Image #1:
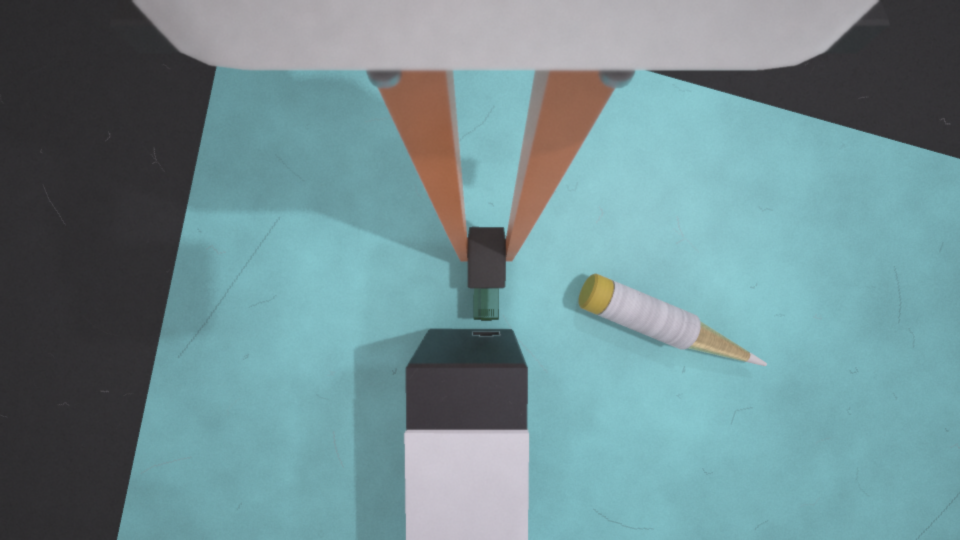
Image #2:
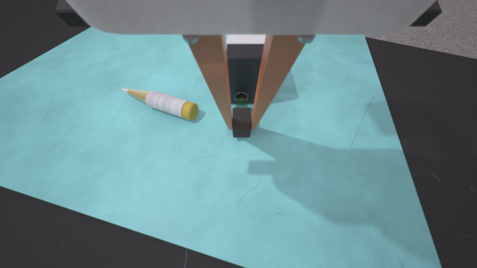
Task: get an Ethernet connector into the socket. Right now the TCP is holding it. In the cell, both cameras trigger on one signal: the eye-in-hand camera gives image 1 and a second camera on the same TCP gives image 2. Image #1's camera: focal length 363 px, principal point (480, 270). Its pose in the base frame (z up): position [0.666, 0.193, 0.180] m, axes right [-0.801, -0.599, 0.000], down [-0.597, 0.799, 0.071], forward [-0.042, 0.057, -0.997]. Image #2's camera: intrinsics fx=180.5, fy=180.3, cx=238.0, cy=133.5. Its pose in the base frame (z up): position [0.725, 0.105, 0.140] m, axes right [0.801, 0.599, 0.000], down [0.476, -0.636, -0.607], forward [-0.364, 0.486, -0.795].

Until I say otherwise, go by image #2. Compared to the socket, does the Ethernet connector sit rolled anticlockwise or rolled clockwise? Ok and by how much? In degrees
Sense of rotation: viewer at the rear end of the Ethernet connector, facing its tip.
Can't tell exactly from this view: probably between 7.0° clockwise and 22.0° anticlockwise. A closer look or another angle would help.

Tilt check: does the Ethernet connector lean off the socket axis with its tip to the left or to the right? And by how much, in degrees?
right, 0.1°
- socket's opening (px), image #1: (486, 333)
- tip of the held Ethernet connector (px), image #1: (486, 318)
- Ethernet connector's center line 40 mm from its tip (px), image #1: (486, 233)
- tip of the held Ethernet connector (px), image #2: (241, 101)
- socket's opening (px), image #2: (241, 97)
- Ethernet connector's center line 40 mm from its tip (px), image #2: (241, 131)
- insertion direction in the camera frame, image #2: [0.00, -0.79, 0.61]
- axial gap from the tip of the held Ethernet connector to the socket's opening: 7 mm
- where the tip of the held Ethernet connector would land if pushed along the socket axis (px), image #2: (241, 96)
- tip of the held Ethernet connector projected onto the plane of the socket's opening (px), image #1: (486, 333)

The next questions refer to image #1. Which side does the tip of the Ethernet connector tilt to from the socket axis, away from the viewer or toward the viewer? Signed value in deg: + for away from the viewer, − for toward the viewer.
-0.1
